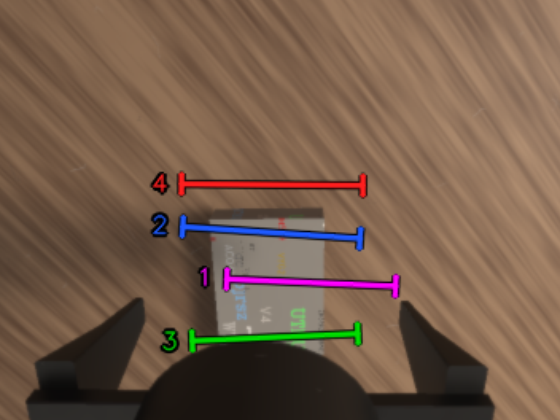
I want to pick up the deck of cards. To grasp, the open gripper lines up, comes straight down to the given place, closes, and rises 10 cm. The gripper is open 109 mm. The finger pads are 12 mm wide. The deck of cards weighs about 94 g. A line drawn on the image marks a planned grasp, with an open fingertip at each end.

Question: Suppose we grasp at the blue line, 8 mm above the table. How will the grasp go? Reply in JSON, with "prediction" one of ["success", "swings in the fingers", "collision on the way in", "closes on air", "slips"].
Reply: {"prediction": "success"}
